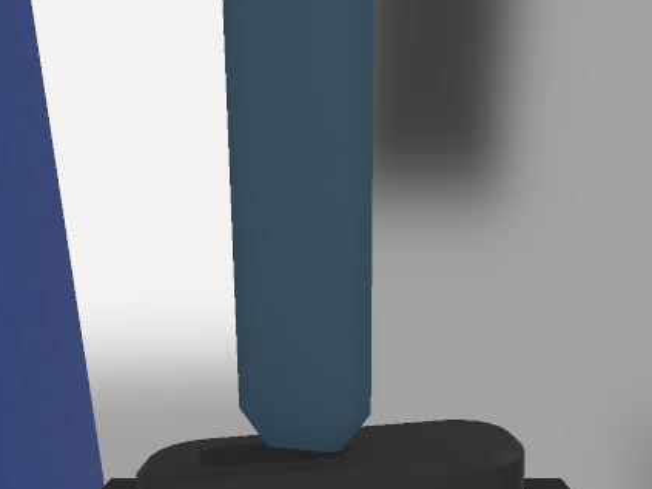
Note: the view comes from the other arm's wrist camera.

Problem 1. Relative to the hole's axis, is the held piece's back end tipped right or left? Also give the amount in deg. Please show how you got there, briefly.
Leading end at [304, 445]
30 mm back along its center line: [299, 153]
If it were straight, that would be at [285, 154]
The difference has a component of 13.9 px right
At about 10.26 px/mm, that's 13.9 / 10.26 = 1.4 mm
Its back end leans asin(1.4 / 30) = 3° that way, so its leading end points left
Answer: 3 degrees right
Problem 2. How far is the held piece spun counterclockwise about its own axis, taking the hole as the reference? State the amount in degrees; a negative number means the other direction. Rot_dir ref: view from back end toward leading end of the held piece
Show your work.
Across its leading end, its midline runs from [267, 441] to [343, 448]
Matched to the hole, that would run from [264, 446] to [344, 443]
So it's rolled about 23° clockwise
Answer: -23
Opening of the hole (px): [273, 452]
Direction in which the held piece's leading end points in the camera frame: [0.01, 0.95, 0.30]
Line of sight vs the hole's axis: 71 degrees
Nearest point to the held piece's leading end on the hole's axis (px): [272, 447]
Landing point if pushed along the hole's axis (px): [305, 450]
